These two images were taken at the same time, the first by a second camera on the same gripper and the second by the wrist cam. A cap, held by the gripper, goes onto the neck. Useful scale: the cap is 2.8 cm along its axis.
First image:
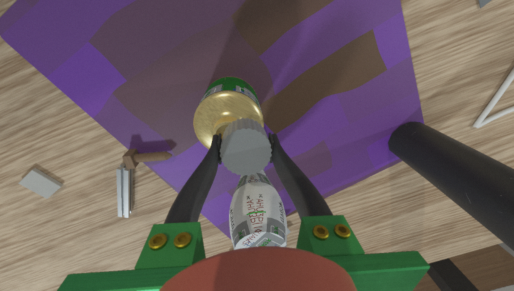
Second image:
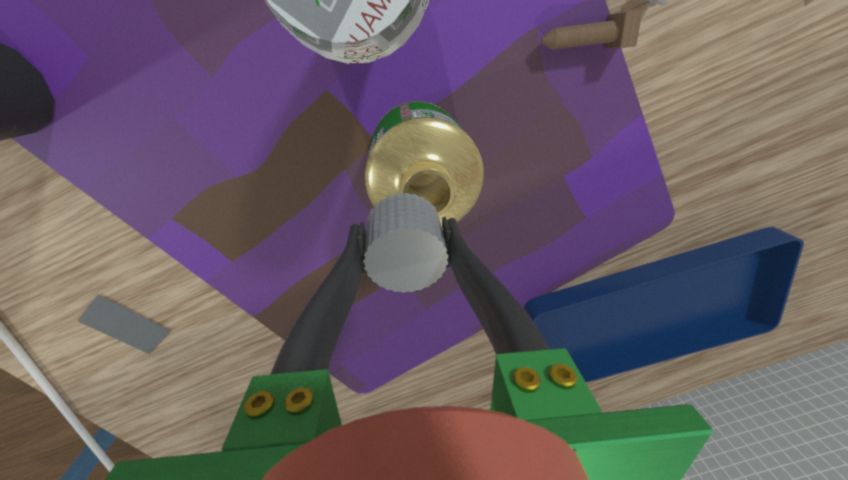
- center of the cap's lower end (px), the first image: [244, 139]
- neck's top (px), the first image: [228, 136]
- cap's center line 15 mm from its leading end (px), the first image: [245, 146]
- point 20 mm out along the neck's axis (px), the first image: [227, 147]
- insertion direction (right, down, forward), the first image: [-0.08, -0.49, 0.87]
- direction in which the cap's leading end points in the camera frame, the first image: [-0.08, -0.37, 0.93]
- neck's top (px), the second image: [428, 194]
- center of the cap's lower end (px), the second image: [403, 225]
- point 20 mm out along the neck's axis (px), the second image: [432, 210]
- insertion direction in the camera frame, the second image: [-0.08, -0.49, 0.87]
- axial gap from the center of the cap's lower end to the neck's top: 19.6 mm
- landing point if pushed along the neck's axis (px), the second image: [402, 208]
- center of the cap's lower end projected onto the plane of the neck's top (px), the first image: [244, 129]

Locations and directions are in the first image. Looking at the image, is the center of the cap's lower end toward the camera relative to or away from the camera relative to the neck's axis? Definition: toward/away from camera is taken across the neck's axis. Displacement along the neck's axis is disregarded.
toward

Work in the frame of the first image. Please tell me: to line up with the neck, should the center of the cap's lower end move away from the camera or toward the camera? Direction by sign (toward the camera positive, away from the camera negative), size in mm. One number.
-7.5

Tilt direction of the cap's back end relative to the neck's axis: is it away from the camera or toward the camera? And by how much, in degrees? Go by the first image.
7° toward

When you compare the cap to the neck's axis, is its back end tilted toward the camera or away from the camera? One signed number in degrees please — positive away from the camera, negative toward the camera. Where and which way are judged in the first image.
-7
